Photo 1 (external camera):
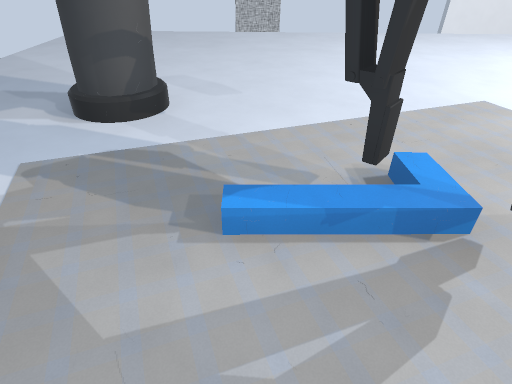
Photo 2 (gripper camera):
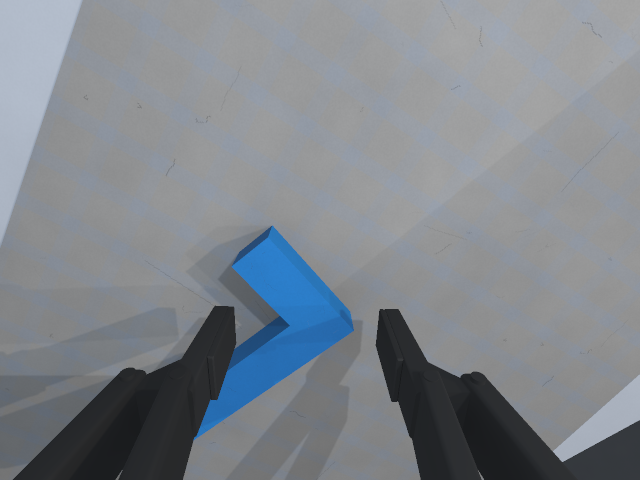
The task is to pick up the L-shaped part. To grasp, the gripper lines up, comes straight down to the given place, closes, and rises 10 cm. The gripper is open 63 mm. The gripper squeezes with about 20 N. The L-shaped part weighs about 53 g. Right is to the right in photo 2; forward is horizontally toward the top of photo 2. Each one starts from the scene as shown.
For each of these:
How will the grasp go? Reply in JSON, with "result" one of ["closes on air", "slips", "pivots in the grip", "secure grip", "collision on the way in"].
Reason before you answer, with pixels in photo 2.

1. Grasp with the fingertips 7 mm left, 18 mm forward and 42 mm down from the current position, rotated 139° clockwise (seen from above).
Open fingertips: [251, 286] and [339, 216]
Their height above the table: -20 mm
Way in: a finger hits the table at [254, 318].
Answer: {"result": "collision on the way in"}

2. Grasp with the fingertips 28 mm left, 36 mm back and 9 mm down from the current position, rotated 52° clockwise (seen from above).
Open fingertips: [210, 335] and [290, 416]
Their height above the table: 13 mm
Way in: clear.
The fingers overlap it by 4 mm from their tips.
Width at the pads: 21 mm
Once gripped, the pads press on it head-on.
Weight: about 53 g
Center of mass: [250, 353], 9 mm horizontally from the middle of where it's gripped
The pads can hold that.
Answer: {"result": "secure grip"}
